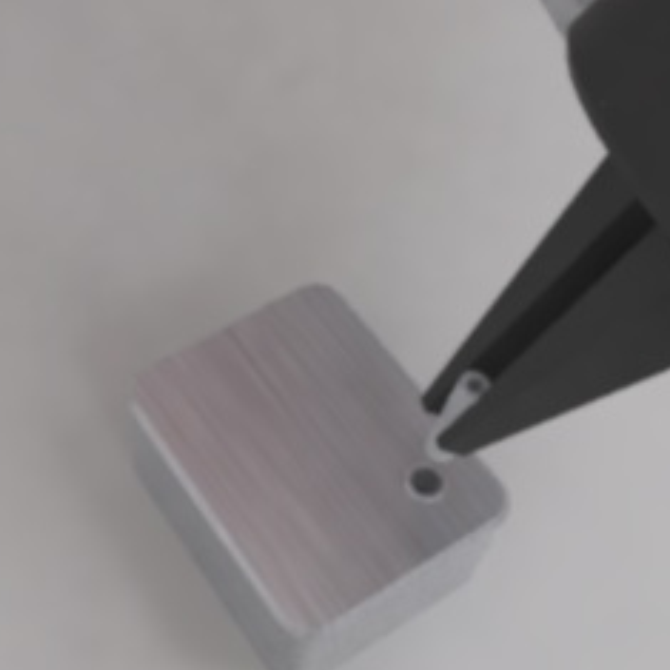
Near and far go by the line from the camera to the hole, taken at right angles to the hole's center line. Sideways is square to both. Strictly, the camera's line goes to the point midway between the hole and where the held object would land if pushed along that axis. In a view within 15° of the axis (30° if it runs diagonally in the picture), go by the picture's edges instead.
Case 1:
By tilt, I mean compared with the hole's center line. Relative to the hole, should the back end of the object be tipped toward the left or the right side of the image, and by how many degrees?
Toward the left side, 3 degrees

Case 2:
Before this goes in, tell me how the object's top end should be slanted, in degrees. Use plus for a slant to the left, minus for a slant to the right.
+3°
